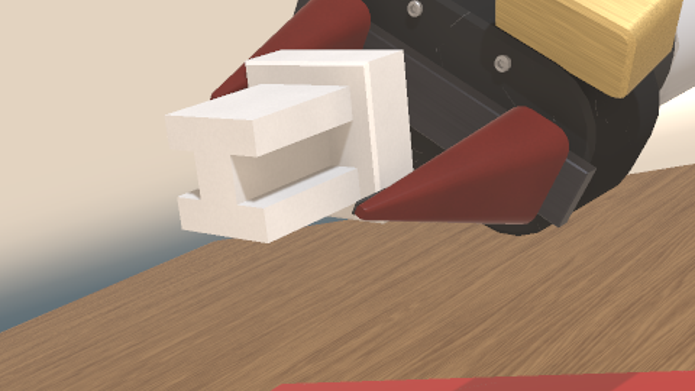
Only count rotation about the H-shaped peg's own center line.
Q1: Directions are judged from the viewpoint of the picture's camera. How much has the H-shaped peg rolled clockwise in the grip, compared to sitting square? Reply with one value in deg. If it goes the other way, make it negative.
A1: -30
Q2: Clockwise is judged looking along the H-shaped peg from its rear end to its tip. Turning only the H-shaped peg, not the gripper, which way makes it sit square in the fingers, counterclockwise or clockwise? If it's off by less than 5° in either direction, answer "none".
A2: Counterclockwise
